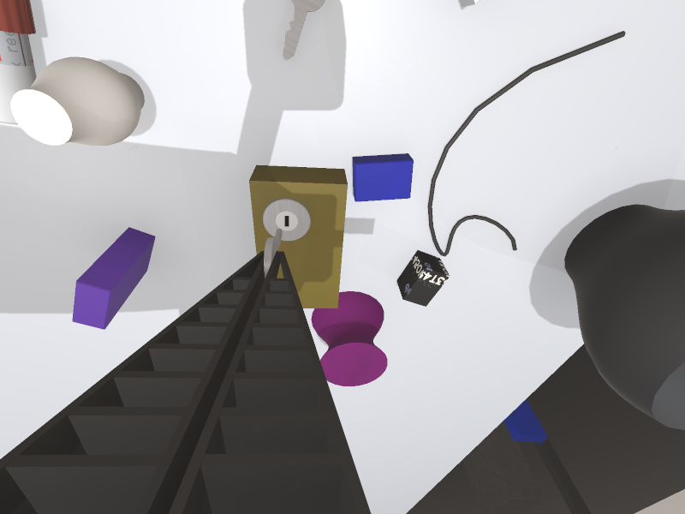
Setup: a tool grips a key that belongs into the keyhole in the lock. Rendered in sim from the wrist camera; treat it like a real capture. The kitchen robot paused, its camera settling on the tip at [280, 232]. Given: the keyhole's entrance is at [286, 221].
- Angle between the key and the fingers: 0°
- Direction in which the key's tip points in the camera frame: [-0.04, -0.46, 0.89]
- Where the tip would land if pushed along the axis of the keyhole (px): [282, 221]
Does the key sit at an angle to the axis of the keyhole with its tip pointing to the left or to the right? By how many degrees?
Right, 3°
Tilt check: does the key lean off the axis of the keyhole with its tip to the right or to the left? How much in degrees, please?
Right, 3°
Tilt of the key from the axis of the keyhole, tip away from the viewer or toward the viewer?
Away
